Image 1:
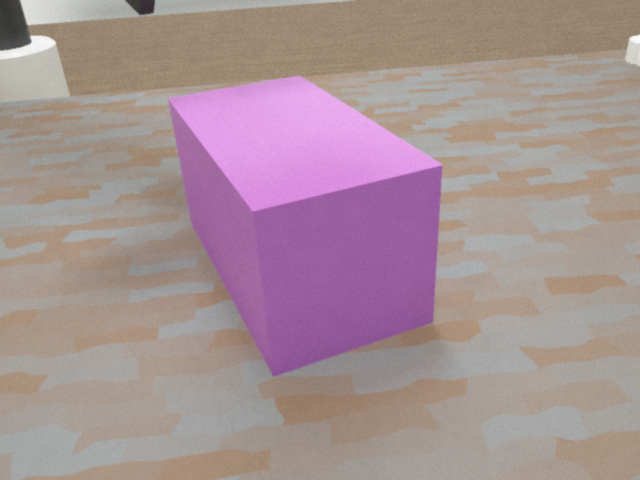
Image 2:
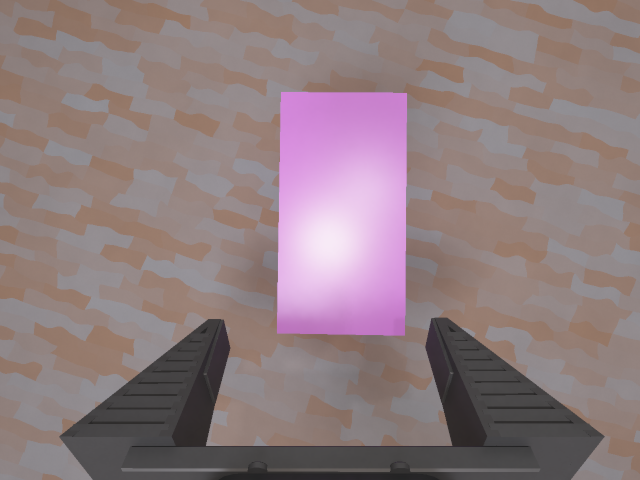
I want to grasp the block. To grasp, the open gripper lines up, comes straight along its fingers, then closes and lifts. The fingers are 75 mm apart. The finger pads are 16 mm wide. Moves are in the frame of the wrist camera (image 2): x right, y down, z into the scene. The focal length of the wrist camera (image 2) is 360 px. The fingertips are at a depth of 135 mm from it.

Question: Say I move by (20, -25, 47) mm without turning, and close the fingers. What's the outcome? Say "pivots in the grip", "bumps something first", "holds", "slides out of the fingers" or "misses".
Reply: bumps something first

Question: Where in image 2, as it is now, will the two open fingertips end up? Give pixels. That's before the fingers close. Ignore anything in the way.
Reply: (289, 259) and (439, 258)

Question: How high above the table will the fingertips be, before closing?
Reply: 56 mm

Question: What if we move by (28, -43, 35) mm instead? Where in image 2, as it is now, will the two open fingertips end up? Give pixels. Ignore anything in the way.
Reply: (304, 224) and (464, 222)

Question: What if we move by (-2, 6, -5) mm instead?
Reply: (217, 354) and (425, 353)
